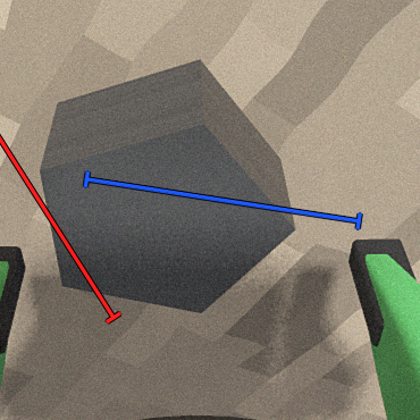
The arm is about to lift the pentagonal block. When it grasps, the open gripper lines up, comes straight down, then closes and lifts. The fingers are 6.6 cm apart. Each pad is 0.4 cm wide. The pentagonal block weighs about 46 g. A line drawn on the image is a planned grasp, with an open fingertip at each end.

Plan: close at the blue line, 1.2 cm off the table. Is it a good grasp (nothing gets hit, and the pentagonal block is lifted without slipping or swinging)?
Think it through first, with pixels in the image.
Open fingertips: [86, 179] and [358, 221]
Way in: a finger hits the pentagonal block at [76, 225].
Answer: No.
